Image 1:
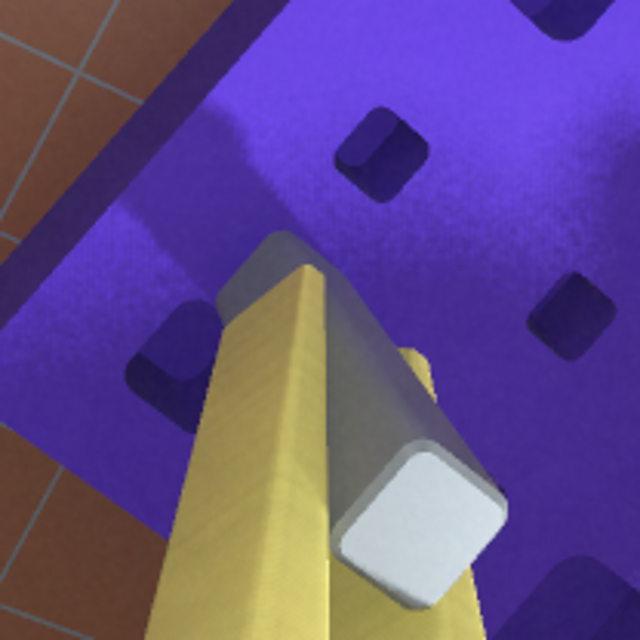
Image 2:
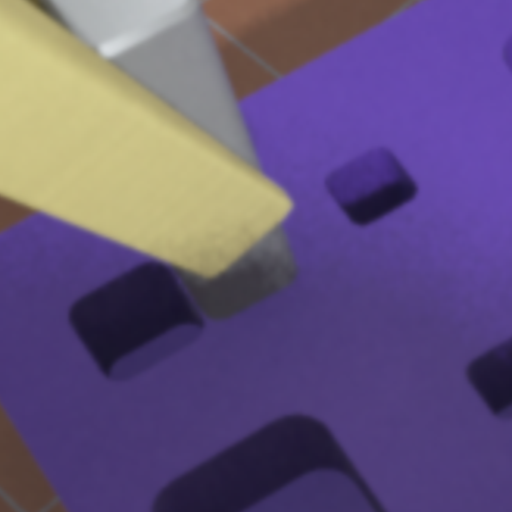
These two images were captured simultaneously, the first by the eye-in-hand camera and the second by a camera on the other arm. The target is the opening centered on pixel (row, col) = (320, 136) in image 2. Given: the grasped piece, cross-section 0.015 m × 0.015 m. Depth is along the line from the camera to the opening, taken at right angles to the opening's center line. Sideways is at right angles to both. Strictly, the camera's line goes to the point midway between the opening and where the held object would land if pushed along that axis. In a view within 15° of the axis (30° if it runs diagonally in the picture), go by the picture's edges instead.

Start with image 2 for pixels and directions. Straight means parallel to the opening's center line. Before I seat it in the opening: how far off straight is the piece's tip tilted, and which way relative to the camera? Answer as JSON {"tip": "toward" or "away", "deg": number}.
{"tip": "away", "deg": 3}

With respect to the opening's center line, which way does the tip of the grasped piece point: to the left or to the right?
left

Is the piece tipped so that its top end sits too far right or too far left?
right
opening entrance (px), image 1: (196, 367)
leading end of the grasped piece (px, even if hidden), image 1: (280, 292)
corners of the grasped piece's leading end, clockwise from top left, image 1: (278, 228), (345, 283), (283, 354), (214, 301)
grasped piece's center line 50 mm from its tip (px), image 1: (392, 480)
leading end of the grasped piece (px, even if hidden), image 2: (234, 266)
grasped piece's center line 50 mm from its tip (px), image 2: (137, 41)
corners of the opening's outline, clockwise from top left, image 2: (59, 309), (158, 253), (212, 331), (112, 389)
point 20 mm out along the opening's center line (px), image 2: (86, 240)
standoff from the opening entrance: 2 mm
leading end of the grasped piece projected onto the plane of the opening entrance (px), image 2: (237, 272)
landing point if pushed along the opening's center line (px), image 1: (278, 287)

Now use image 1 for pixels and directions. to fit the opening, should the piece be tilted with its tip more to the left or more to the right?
right

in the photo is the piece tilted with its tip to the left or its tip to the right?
left
